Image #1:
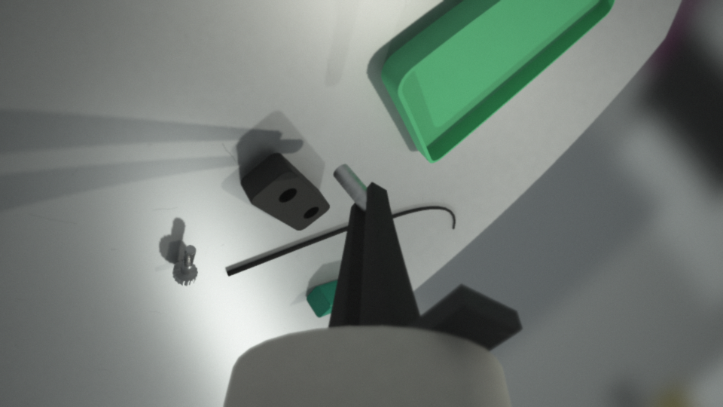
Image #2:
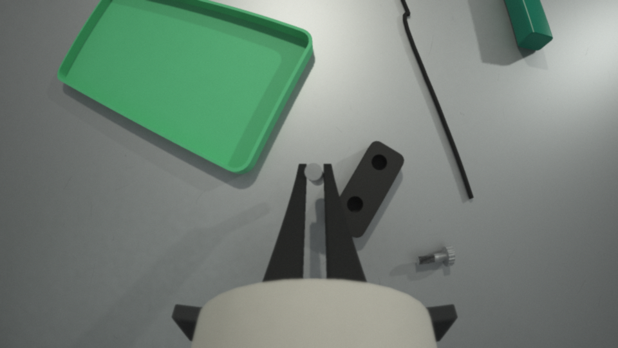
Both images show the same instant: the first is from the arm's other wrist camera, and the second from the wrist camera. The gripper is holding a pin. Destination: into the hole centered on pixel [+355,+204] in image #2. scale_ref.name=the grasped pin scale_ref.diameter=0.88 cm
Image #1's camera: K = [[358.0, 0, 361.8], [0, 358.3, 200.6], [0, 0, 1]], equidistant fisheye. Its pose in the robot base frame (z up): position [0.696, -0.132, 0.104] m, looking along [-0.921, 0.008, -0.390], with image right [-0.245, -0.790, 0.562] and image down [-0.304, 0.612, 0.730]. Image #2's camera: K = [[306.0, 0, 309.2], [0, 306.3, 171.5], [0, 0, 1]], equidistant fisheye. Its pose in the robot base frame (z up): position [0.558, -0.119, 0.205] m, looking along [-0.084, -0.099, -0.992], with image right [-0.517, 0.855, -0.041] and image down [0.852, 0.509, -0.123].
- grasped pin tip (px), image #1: (340, 170)
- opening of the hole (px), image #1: (287, 195)
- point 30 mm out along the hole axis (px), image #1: (318, 242)
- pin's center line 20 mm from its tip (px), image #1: (364, 199)
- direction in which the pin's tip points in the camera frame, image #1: [-0.58, -0.70, 0.42]
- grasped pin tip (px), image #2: (317, 178)
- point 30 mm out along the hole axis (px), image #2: (361, 203)
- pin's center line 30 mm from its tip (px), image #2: (314, 172)
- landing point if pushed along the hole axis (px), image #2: (317, 179)
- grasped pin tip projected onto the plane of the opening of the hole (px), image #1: (333, 161)
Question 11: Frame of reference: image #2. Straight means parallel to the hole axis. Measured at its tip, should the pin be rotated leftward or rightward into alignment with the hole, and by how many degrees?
Leftward, 2.7°
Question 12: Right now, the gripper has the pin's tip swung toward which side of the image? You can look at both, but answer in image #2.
Right
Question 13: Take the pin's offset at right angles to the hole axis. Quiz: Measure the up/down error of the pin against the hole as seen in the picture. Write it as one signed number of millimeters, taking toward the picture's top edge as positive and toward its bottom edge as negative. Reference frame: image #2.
+15.7 mm
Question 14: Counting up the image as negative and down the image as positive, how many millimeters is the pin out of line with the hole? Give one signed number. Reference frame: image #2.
-15.7 mm
